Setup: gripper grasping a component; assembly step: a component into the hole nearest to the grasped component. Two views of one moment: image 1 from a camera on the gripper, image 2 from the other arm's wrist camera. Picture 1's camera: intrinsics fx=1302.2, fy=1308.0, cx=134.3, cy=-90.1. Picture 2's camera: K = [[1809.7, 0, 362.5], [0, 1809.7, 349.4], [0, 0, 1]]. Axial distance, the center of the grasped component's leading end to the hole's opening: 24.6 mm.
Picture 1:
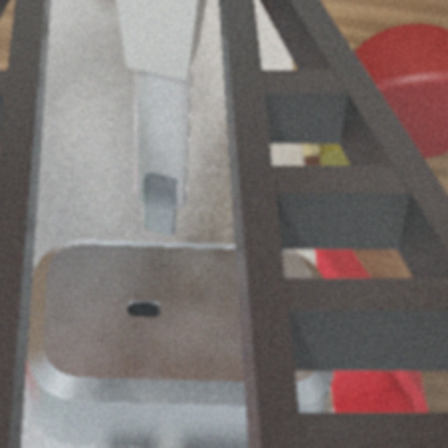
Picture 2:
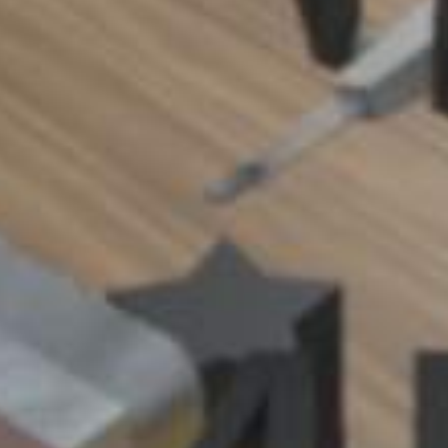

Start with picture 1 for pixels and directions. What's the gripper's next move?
Tilt the component's rear end 3 deg right, pivoting on its tip. Roll it 17 deg counterclockwise, as seen from its rear end. Shift the component 0.8 mm left and 5.1 mm farther from the camera. Then push it straight in.
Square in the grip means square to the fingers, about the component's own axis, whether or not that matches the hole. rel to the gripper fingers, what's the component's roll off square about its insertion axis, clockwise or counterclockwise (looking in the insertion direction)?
clockwise
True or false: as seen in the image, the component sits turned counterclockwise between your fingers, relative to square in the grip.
False
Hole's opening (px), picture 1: (144, 308)
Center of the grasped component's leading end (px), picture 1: (160, 227)
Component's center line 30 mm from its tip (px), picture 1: (163, 35)
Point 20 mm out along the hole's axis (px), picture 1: (154, 213)
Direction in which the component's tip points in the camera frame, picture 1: [0.00, 0.77, 0.64]
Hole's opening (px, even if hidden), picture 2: (60, 336)
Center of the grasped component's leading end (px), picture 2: (213, 199)
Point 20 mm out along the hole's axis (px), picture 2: (187, 251)
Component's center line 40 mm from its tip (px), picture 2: (414, 62)
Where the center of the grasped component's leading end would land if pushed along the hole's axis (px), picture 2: (57, 301)
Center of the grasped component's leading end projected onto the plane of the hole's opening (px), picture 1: (146, 345)
